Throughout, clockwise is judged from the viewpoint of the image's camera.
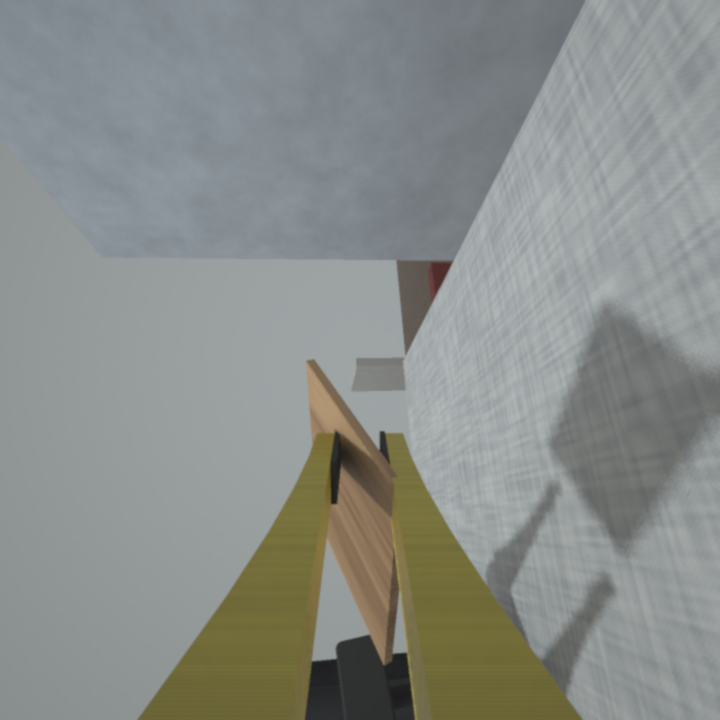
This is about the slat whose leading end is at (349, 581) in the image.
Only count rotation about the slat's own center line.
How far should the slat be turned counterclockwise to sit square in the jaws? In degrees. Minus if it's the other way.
-26
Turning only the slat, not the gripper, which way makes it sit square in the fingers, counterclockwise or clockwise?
Clockwise
